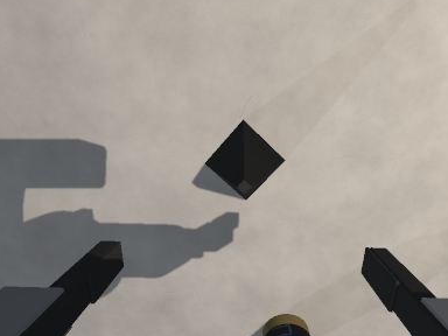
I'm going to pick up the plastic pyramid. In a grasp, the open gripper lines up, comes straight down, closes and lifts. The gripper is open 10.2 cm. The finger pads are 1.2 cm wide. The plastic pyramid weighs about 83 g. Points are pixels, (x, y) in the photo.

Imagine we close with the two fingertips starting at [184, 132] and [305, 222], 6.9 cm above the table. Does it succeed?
Yes
